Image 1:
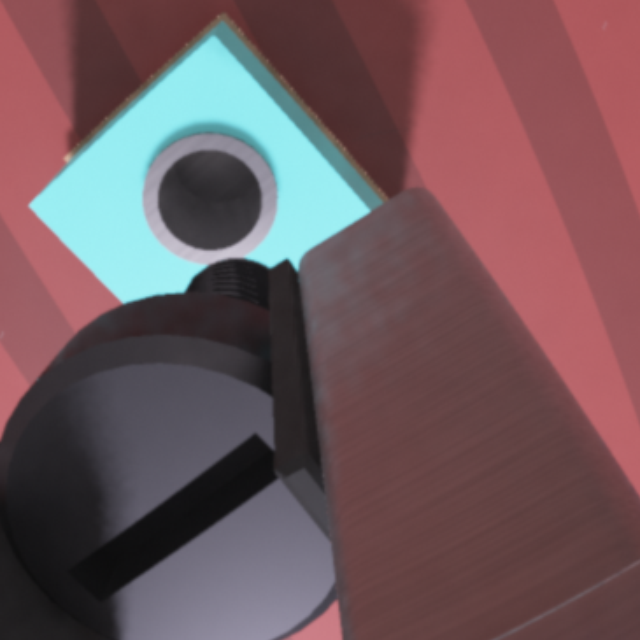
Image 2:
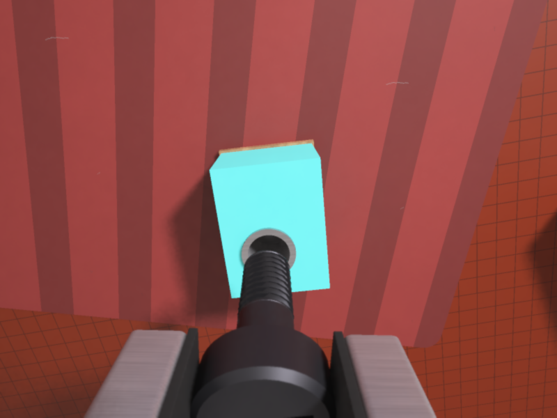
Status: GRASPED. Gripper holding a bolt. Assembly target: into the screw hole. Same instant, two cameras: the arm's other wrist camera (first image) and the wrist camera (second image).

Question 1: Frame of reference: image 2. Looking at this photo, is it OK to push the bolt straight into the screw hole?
Not yet. Swing the bolt's tail end 7.0 deg toward the viewer, pivoting on its tip. Shift the bolt 0.7 mm to the right and 8.9 mm away from the viewer. Then slide it straight in.
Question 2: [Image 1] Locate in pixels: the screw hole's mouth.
(209, 201)
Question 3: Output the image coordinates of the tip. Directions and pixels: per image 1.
(239, 311)
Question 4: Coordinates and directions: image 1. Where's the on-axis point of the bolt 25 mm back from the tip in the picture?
(217, 380)
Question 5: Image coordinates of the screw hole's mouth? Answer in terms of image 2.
(268, 254)
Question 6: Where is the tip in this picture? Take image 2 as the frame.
(266, 269)
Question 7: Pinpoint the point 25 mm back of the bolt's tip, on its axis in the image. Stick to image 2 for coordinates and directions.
(265, 322)
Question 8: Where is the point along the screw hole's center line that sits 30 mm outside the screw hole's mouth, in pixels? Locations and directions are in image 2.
(267, 293)
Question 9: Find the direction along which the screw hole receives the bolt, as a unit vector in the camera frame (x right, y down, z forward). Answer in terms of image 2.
[-0.01, -0.33, 0.95]
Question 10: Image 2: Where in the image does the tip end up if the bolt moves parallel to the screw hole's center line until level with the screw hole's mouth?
(267, 234)
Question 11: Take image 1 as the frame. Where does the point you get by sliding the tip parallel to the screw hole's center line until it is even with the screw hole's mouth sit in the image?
(242, 241)
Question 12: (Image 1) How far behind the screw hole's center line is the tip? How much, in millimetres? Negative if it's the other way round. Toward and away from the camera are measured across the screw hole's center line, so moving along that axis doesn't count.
6.4
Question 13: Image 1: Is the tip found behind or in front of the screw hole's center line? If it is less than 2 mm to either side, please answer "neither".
behind
